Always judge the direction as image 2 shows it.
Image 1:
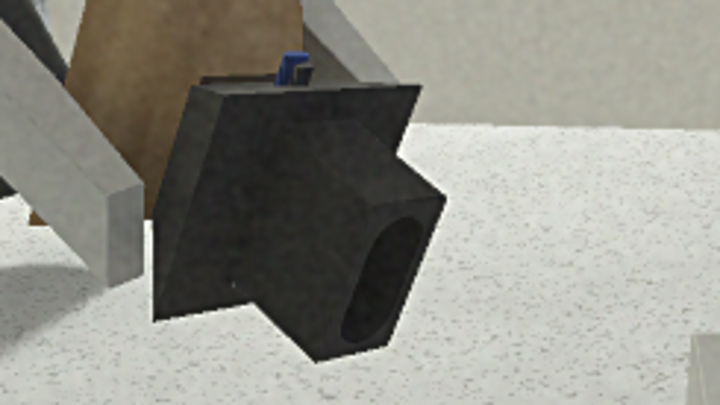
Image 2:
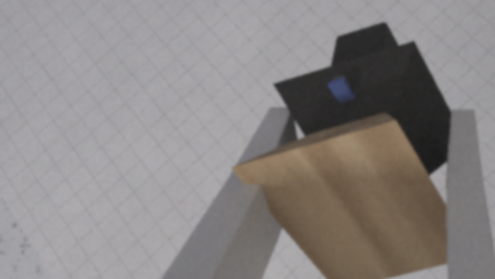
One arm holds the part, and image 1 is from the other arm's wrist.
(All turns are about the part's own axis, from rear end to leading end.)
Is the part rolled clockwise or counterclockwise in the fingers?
Counterclockwise

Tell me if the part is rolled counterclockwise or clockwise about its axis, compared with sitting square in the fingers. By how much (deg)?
Counterclockwise, 19.6°
